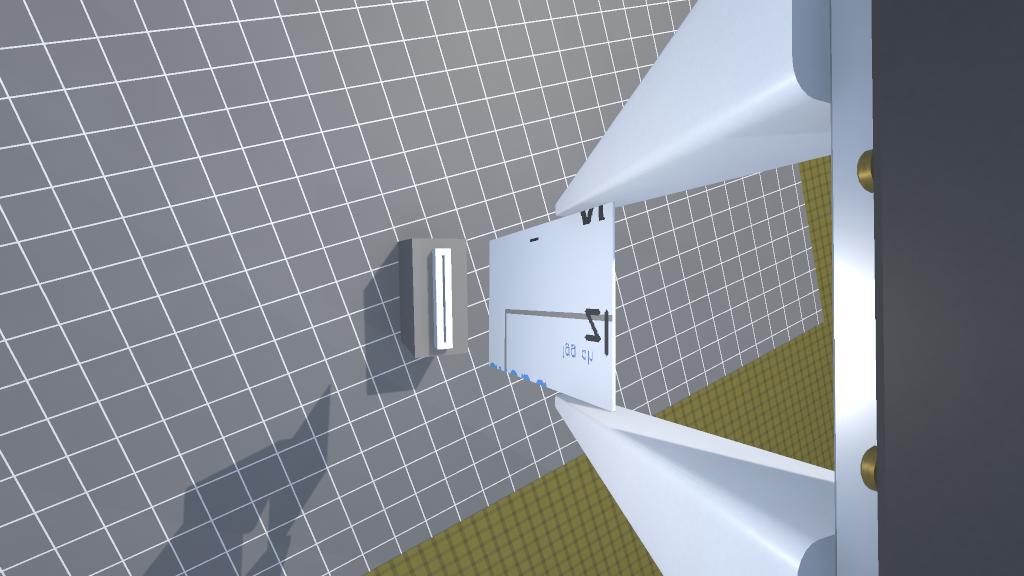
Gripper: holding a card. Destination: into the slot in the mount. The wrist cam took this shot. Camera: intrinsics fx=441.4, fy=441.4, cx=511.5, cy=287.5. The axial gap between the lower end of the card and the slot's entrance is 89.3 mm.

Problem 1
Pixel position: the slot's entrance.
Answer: [444, 299]

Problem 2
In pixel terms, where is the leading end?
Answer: [490, 302]

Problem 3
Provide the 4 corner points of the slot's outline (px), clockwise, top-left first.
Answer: [442, 257], [444, 257], [446, 340], [444, 341]

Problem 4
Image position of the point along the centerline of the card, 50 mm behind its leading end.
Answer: [546, 304]

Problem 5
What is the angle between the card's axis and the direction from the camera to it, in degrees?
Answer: 22 degrees

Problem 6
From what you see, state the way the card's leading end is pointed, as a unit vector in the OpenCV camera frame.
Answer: [-0.42, 0.02, 0.91]

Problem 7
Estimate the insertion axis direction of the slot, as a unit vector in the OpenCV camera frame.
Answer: [-0.38, -0.07, 0.92]

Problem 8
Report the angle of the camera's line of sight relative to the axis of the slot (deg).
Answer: 14 degrees

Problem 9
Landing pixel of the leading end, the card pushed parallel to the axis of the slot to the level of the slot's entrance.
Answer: [442, 288]

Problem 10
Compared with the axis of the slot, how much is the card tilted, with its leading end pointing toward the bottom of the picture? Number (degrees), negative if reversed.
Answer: 5

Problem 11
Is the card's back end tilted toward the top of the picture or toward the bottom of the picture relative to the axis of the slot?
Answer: Up

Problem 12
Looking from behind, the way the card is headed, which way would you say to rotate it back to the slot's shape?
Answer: Counterclockwise.

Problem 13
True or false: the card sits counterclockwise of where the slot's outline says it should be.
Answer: False.

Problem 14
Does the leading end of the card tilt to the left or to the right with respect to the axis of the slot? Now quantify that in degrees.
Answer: Left, 3 degrees

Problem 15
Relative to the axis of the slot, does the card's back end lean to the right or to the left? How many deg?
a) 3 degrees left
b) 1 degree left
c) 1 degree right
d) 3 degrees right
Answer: d

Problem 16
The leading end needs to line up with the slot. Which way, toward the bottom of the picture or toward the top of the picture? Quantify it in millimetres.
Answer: Down, 6.6 mm

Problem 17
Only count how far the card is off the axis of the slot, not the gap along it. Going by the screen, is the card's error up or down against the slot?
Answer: The error is up on the screen.
